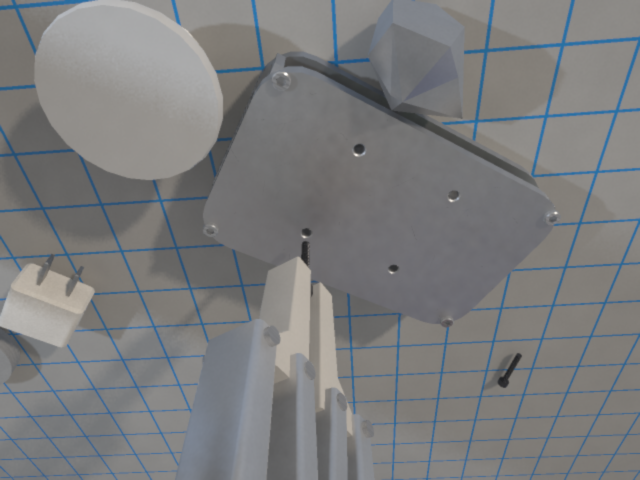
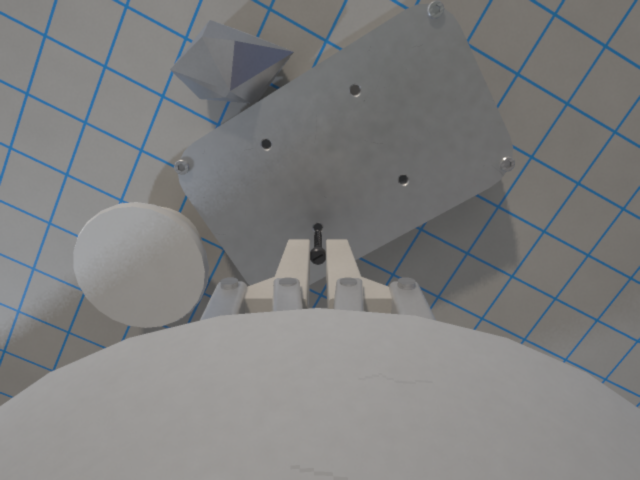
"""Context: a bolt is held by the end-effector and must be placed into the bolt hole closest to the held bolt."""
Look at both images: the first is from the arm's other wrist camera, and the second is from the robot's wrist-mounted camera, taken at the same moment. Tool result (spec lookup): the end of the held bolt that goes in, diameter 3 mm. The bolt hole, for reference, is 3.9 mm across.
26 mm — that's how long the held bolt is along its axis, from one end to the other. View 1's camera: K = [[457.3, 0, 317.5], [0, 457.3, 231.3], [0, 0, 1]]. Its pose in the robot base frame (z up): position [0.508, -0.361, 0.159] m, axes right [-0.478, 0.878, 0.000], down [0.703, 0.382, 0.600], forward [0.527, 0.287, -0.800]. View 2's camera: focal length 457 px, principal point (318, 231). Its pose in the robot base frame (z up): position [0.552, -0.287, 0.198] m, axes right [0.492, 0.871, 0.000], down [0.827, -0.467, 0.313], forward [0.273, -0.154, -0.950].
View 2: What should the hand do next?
It's lined up and straight, so guide it straight in.

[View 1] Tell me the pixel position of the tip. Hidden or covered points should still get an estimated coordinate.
(305, 243)

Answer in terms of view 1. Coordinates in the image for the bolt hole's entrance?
(306, 233)

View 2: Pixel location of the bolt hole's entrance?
(317, 227)

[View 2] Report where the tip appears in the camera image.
(318, 233)

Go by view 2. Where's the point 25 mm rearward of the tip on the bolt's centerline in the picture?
(318, 256)

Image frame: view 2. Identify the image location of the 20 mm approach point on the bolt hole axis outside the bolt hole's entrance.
(317, 244)

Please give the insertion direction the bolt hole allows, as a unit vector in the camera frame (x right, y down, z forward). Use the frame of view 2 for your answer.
[0.00, -0.31, 0.95]

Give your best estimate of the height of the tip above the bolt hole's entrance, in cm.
0.6 cm

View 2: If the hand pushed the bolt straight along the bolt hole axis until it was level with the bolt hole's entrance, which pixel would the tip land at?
(318, 228)

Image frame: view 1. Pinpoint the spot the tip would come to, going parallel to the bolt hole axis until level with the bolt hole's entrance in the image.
(306, 233)
